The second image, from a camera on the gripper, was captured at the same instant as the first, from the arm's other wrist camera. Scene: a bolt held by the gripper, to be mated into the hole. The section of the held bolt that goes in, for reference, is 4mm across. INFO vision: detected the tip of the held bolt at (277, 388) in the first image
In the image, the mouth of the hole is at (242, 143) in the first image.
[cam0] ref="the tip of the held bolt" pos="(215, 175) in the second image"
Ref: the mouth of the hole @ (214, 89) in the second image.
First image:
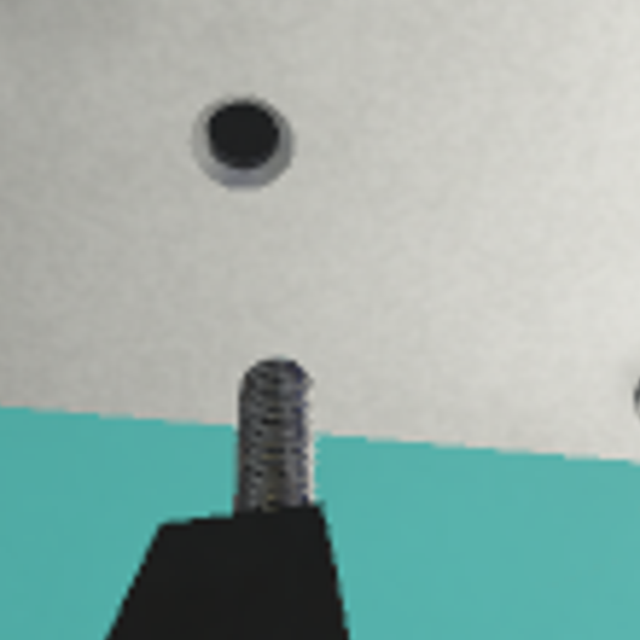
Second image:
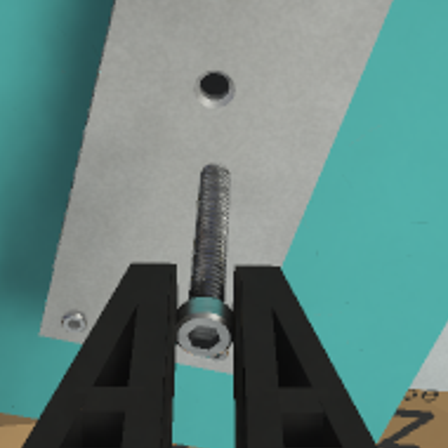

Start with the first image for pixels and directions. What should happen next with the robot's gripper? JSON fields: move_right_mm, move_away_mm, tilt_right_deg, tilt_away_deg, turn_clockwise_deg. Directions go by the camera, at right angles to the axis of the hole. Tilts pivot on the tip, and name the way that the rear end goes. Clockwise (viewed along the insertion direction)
{"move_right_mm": -2.3, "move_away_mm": 0.4, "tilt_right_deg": 0, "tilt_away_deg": 2, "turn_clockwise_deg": 0}

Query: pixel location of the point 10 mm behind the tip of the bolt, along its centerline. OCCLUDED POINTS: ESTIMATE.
(274, 494)

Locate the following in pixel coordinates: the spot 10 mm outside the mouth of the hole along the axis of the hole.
(239, 225)

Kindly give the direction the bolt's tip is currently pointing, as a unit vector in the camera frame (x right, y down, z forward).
[-0.07, -0.63, 0.77]

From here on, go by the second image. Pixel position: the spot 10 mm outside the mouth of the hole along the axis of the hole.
(214, 123)

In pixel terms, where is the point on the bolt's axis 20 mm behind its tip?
(208, 272)

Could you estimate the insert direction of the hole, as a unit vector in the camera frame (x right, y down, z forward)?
[-0.07, -0.66, 0.75]

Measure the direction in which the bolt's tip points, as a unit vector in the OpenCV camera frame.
[-0.04, -0.66, 0.75]

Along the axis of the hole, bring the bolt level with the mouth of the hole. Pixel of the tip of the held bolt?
(215, 75)

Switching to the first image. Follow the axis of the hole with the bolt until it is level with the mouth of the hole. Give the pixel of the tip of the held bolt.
(280, 139)
